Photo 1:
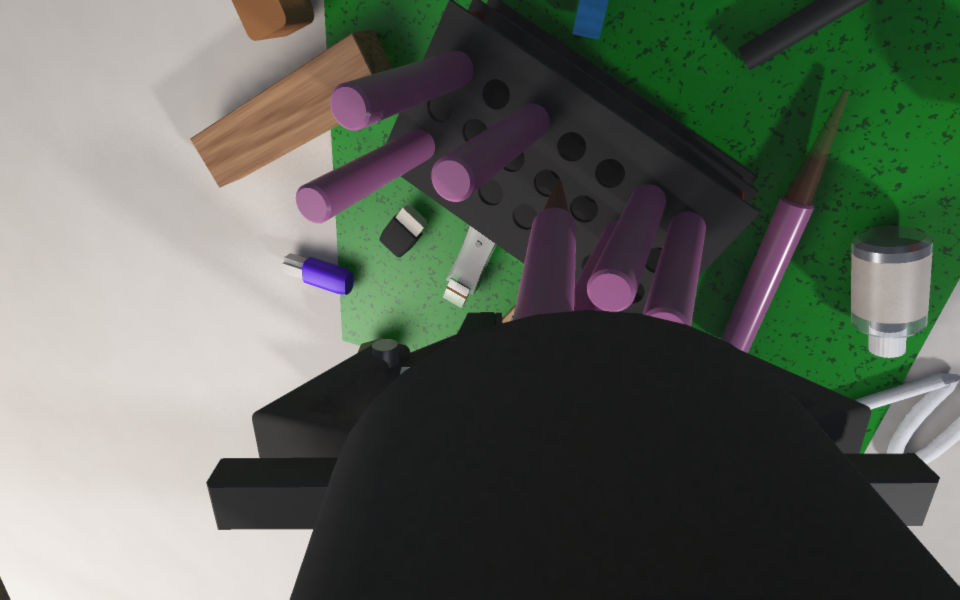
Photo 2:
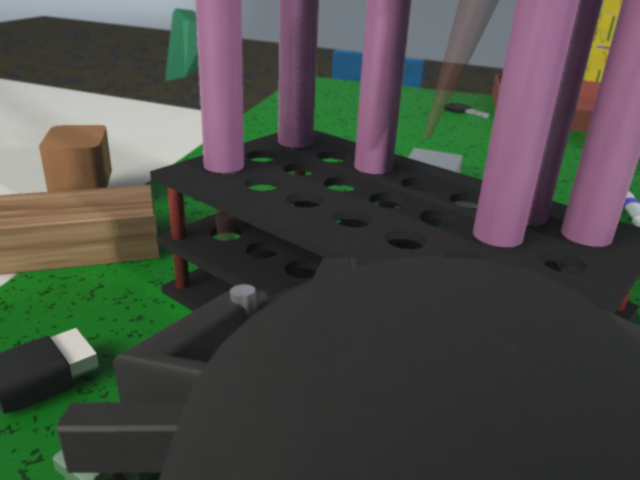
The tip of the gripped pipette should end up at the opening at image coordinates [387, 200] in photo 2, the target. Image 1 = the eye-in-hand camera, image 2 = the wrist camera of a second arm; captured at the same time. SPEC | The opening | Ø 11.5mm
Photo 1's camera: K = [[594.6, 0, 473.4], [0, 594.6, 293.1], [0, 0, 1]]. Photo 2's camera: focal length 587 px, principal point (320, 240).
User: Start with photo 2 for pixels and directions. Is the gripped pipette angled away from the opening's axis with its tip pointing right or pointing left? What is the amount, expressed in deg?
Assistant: Left, 13 degrees
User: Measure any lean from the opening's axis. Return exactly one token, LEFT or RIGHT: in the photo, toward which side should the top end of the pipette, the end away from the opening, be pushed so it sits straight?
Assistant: LEFT
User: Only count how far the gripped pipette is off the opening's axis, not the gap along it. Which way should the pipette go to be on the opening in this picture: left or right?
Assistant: left
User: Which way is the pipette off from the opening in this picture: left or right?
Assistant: right
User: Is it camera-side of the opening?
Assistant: No.
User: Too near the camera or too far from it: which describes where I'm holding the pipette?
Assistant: Too far from it.
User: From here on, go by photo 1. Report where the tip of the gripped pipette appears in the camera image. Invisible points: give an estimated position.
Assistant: (559, 183)
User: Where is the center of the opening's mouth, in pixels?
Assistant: (547, 183)
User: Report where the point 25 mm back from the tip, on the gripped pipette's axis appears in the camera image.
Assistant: (556, 205)
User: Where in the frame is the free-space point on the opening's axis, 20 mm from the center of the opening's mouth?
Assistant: (533, 199)
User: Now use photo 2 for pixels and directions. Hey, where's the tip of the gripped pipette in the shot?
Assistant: (427, 137)
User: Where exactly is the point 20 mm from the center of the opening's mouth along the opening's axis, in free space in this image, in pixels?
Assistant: (394, 137)
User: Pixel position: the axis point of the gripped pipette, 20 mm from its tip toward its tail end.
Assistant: (451, 72)
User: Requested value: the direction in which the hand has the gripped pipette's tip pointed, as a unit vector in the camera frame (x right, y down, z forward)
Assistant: [-0.26, 0.84, 0.48]
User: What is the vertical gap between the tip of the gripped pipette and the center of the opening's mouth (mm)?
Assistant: 18.9 mm
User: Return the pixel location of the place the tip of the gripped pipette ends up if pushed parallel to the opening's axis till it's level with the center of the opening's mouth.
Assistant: (419, 194)
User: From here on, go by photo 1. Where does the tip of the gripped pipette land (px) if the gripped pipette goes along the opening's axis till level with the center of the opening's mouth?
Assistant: (571, 168)
